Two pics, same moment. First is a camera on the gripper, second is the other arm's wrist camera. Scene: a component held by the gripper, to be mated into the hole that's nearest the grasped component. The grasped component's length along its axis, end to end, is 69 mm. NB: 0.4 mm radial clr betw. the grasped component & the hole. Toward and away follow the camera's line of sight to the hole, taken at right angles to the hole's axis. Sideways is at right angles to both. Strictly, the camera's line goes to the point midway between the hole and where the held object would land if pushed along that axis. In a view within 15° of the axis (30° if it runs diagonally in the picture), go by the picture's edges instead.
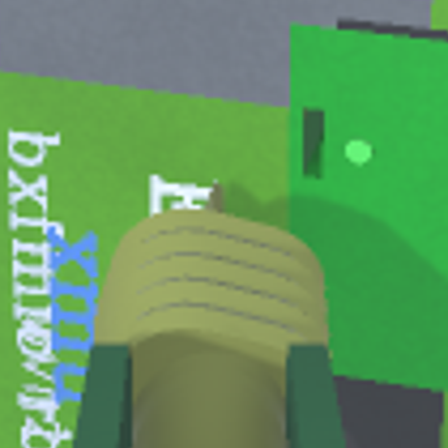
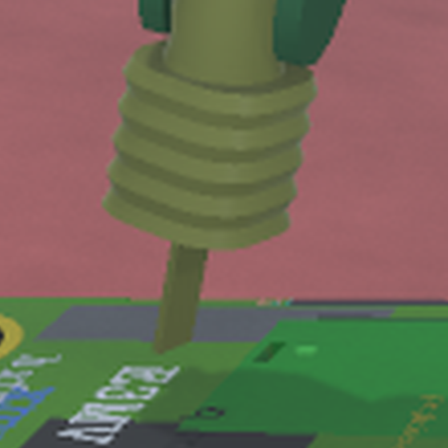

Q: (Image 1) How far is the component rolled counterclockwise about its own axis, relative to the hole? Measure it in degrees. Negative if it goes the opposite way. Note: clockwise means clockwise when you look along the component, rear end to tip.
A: -16
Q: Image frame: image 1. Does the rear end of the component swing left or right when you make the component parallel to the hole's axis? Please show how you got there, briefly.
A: Tip at (209, 210)
20 mm back along its center line: (209, 362)
If it were straight, that would be at (134, 355)
The difference has a component of 69.9 px right
At about 14.5 px/mm, that's 69.9 / 14.5 = 4.8 mm
Its rear end leans asin(4.8 / 20) = 14° that way, so its tip points left
So: left
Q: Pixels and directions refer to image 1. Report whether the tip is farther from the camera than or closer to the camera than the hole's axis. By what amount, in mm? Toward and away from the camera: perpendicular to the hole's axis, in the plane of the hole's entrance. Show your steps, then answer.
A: Image 1: tip at (209, 210), hole at (313, 143)
Image 2: tip at (171, 346), hole at (269, 352)
Let g be the gap along the axis, d the offset away from image 1's camera, and s the offset to the right in image 1
s ≈ -4.9 mm
In image 1 it looks 8.1 mm out along the axis: 0.52 g + 0.85 d + 0.02 s = 8.1
In image 2 it looks 1.4 mm out along the axis: 0.95 g - 0.24 d - 0.21 s = 1.4
Solving: g = 2.4 mm, d = 8.1 mm
So: 8.1 mm farther
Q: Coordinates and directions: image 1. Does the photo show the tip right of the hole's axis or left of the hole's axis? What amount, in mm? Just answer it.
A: 4.9 mm left
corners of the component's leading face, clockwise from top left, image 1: (213, 181), (224, 184), (204, 240), (194, 237)
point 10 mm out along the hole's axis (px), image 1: (282, 209)
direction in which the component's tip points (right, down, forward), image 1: [0.00, -0.45, 0.89]
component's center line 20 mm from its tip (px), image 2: (209, 141)
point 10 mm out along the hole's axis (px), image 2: (262, 249)
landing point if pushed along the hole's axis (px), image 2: (173, 371)
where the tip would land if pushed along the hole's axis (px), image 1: (217, 195)
